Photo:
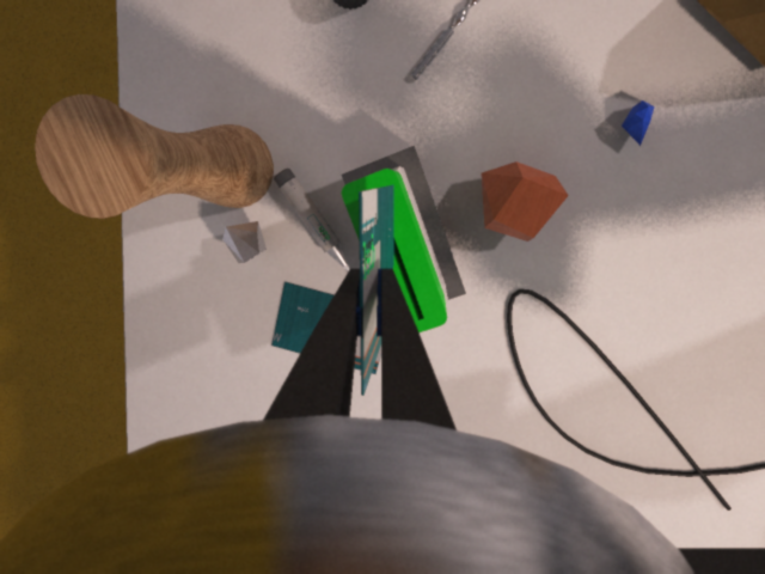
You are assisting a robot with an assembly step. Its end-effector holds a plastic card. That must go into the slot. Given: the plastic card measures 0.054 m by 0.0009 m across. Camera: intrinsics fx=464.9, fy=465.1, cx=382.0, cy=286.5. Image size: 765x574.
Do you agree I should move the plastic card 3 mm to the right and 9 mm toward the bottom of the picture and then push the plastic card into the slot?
Not yet. Turn the plastic card 21 deg anticlockwise, as seen from its back end. Then make that move, and guide it straight in.
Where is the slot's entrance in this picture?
[400, 264]
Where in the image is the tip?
[392, 248]
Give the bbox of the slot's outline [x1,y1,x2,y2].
[376, 206, 424, 320]
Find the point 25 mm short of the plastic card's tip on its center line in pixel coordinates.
[386, 258]
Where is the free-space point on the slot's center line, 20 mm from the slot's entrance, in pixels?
[398, 273]
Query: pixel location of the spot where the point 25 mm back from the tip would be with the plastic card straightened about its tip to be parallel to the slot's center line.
[387, 257]
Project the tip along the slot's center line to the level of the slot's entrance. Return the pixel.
[394, 244]
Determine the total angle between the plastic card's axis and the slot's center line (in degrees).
1 deg
